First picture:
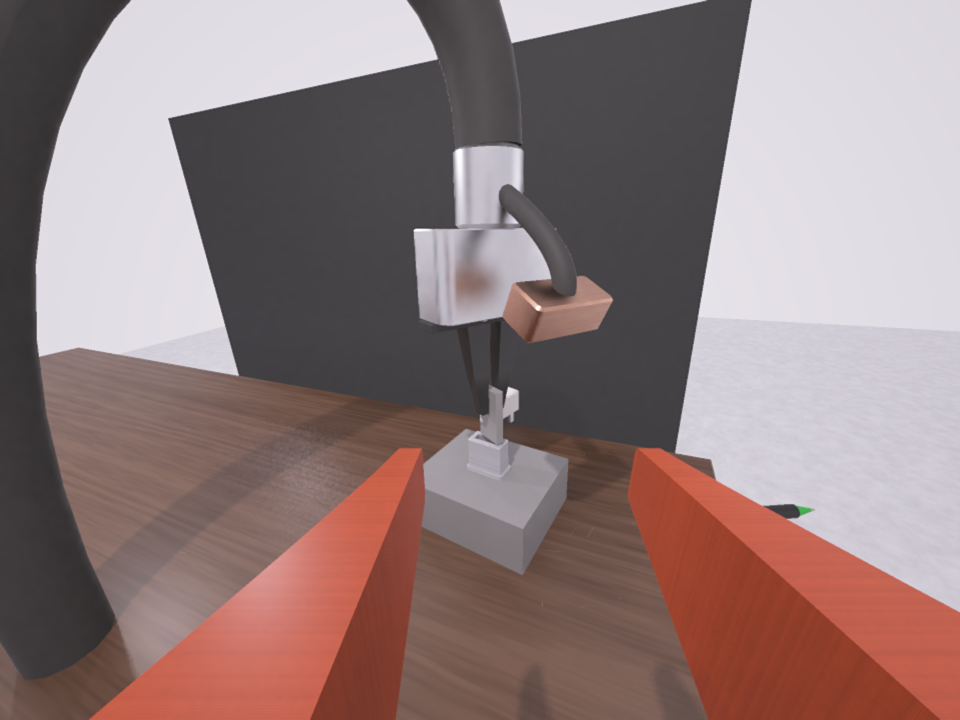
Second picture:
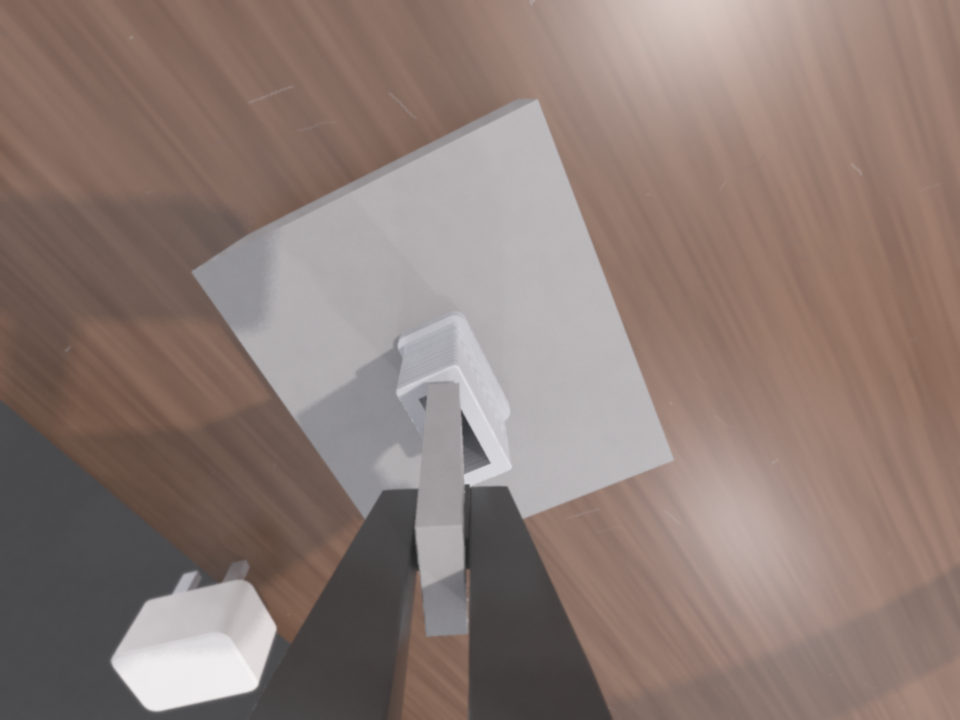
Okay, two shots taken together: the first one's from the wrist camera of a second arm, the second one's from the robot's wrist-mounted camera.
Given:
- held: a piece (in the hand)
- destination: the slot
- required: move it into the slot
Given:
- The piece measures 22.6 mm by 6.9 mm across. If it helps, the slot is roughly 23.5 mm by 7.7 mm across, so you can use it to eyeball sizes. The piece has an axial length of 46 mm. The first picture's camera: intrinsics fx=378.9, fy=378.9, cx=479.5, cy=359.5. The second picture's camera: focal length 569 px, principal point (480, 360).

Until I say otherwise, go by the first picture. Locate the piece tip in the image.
(491, 437)
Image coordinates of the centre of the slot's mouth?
(487, 439)
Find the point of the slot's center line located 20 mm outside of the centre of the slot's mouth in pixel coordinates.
(487, 418)
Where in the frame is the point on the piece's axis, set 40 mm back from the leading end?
(490, 395)
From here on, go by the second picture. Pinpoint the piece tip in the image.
(446, 427)
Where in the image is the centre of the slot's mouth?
(455, 432)
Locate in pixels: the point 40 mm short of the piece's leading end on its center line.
(443, 554)
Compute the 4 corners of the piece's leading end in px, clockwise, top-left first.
(428, 383), (459, 382), (463, 467), (435, 468)
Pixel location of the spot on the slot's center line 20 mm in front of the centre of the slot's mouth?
(456, 484)
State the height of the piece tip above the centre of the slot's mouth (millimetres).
2.3 mm
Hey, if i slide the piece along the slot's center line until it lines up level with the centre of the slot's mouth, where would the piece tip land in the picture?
(446, 421)
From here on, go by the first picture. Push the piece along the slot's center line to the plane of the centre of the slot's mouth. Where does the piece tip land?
(491, 439)
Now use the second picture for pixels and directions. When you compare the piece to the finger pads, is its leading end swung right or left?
Left
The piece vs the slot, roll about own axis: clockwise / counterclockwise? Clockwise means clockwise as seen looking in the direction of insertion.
Clockwise
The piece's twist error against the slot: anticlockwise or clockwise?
The twist error is clockwise.
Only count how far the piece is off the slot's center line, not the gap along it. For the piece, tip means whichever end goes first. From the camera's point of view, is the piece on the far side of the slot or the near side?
The near side
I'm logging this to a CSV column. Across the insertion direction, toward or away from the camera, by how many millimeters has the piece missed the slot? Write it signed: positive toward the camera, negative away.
2.8
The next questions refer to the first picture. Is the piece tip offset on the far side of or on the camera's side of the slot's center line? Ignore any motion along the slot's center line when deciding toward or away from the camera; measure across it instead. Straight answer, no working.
Camera's side
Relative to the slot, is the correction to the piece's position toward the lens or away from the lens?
Away from the lens
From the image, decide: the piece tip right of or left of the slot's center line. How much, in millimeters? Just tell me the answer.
Right, 3.3 mm
